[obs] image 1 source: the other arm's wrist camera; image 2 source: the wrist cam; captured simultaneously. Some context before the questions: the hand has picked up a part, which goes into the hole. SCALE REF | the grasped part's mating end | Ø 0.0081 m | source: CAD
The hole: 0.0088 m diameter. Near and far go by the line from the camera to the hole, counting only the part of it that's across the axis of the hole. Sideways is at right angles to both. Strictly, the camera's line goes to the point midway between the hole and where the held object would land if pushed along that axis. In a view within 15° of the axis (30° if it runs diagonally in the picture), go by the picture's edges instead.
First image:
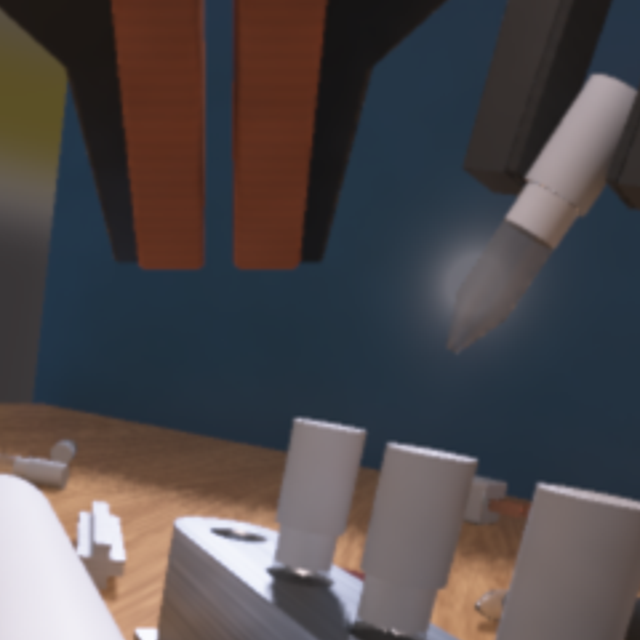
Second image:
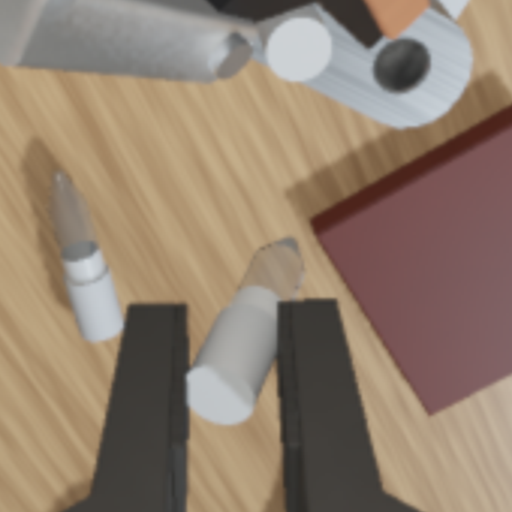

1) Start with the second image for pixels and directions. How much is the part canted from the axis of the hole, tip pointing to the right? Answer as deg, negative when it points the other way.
22
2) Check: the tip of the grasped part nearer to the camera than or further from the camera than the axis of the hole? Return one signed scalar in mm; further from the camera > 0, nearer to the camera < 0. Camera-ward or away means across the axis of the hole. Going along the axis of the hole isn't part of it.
2.2
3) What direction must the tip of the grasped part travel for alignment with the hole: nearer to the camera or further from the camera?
Nearer
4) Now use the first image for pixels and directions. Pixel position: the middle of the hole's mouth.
(238,535)
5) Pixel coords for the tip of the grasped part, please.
(451,349)
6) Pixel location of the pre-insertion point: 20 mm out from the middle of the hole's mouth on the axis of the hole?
(260,413)
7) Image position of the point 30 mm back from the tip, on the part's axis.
(585,151)
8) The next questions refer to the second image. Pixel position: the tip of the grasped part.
(290,241)
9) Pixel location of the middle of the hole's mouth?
(401,66)
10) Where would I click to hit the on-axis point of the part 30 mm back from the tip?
(234,361)
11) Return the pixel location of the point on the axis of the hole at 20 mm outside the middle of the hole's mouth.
(429,114)
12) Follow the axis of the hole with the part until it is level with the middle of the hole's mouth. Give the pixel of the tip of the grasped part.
(262,145)
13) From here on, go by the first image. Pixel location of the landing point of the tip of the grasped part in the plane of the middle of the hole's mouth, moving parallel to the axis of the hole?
(399,568)
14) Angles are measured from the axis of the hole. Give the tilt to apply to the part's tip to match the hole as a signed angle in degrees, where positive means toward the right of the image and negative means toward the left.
+21°
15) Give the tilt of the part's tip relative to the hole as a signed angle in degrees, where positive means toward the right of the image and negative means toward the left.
-21°
